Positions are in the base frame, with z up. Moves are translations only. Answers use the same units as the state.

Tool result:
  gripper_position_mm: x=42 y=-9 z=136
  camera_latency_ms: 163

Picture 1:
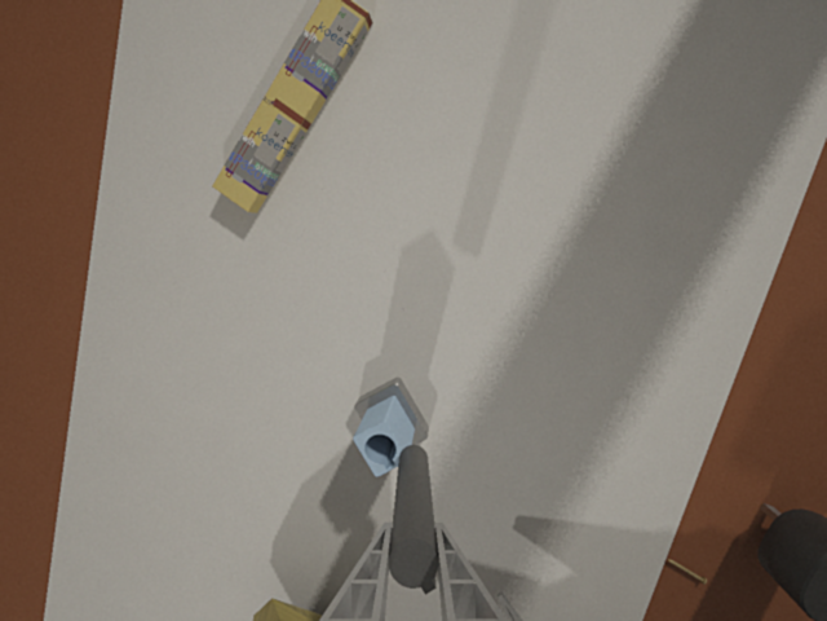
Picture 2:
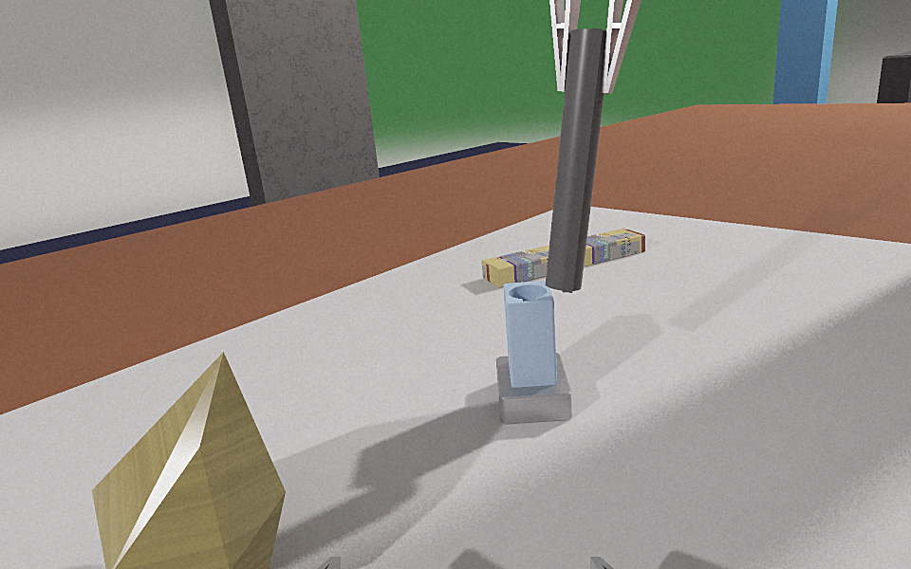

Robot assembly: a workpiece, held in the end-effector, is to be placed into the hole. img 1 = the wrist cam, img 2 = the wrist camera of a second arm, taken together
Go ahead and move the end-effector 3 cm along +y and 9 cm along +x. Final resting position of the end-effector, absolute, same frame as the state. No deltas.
x=132 y=21 z=136

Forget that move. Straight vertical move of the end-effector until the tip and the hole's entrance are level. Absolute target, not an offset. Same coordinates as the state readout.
x=42 y=-9 z=131
